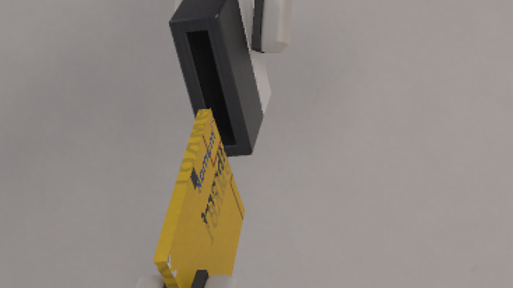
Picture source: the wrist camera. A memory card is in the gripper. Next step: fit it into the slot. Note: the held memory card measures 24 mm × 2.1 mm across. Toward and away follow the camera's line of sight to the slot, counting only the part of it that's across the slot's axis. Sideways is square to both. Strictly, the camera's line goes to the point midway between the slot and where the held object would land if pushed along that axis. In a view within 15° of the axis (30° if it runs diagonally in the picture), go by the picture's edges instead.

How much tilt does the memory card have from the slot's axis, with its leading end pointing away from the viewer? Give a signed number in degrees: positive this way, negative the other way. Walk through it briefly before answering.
Leading end at (223, 162)
20 mm back along its center line: (201, 250)
If it were straight, that would be at (196, 240)
The difference has a component of 8.7 px away from the viewer
At about 4.58 px/mm, that's 8.7 / 4.58 = 1.9 mm
Its rear end leans asin(1.9 / 20) = 5° that way, so its leading end points toward the viewer
Answer: -5

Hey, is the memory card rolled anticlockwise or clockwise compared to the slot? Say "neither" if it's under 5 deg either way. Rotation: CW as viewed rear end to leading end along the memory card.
neither

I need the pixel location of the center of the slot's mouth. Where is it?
(211, 91)

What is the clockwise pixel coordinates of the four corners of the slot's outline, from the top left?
(185, 33), (206, 30), (235, 145), (216, 147)

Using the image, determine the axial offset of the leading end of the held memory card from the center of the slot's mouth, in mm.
19.8 mm

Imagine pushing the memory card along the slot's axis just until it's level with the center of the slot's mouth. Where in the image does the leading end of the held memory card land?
(244, 100)
